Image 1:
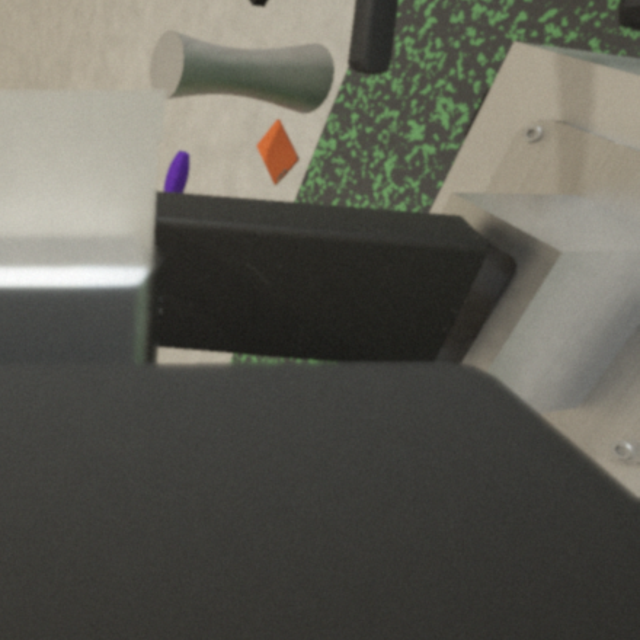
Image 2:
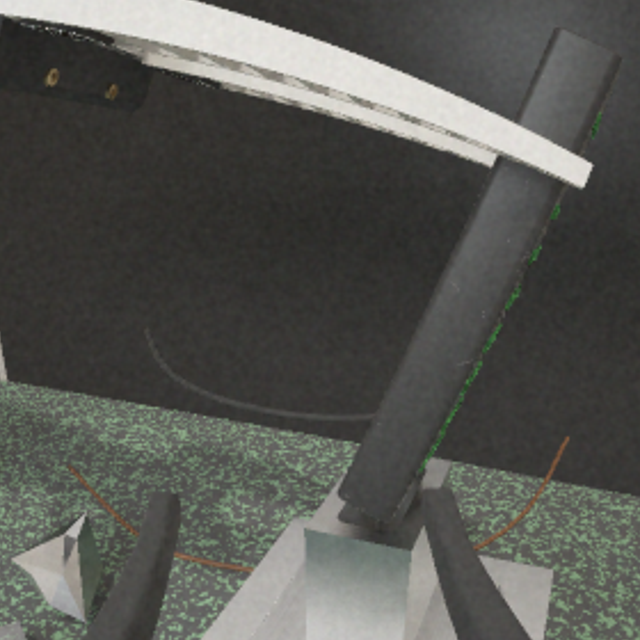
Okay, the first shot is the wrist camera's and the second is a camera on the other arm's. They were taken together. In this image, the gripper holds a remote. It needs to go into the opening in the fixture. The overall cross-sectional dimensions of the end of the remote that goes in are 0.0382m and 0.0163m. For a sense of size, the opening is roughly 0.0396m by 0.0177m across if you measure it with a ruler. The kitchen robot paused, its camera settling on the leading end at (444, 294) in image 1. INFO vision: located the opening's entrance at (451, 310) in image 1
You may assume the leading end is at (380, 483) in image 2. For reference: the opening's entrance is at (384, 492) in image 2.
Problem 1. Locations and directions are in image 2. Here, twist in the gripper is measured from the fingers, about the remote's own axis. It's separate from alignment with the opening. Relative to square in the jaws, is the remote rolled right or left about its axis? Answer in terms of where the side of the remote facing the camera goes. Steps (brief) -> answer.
Across its leading end, its midline runs from (358, 470) to (403, 497)
Square in the fingers, that would run from (356, 472) to (404, 495)
So it's rolled about 10° left
Answer: Left
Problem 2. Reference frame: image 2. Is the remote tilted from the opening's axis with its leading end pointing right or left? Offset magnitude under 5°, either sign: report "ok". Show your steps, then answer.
Leading end at (380, 483)
50 mm back along its center line: (458, 332)
If it were straight, that would be at (387, 315)
The difference has a component of 72.3 px right
At about 3.87 px/mm, that's 72.3 / 3.87 = 18.7 mm
Its tail end leans asin(18.7 / 50) = 22° that way, so its leading end points left
Answer: Left
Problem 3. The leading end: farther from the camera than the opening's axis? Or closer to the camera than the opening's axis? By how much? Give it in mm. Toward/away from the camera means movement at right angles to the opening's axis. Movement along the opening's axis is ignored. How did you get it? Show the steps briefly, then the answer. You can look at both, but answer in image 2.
Image 2: leading end at (380, 483), opening at (384, 492)
Image 1: leading end at (444, 294), opening at (451, 310)
Let g be the gap along the axis, d the offset away from image 2's camera, and s the offset to the right in image 2
s ≈ -1.3 mm
In image 2 it looks 2.3 mm out along the axis: 0.86 g + 0.52 d = 2.3
In image 1 it looks -4.0 mm across the axis (down is positive): 0.92 d - 0.4 s = -4.0
Solving: g = 5.6 mm, d = -4.9 mm
Answer: Closer, 4.9 mm
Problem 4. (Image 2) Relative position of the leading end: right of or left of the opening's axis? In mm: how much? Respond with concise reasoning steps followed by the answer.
Leading end at (380, 483), opening at (384, 492)
Gap along the axis ≈ 5.7 mm
Pushed straight in, it lands at (380, 500)
Its miss has a component of 4.3 px left
Scale that way ≈ 3.38 px/mm
Offset = 4.3 / 3.38 = 1.3 mm
Answer: Left, 1.3 mm
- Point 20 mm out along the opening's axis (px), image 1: (392, 314)
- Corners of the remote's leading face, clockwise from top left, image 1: (459, 214), (491, 246), (430, 371), (406, 334)
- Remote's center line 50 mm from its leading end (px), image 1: (244, 278)
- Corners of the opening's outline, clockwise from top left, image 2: (375, 457), (428, 467), (395, 533), (334, 520)
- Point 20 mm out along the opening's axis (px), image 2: (387, 431)
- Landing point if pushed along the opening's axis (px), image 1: (460, 293)
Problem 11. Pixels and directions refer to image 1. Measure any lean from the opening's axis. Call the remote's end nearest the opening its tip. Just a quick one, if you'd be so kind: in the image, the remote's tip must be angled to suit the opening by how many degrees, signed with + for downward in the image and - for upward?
-8°
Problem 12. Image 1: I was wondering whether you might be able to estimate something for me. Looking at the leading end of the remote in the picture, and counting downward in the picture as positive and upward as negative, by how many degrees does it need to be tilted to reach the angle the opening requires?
-8°
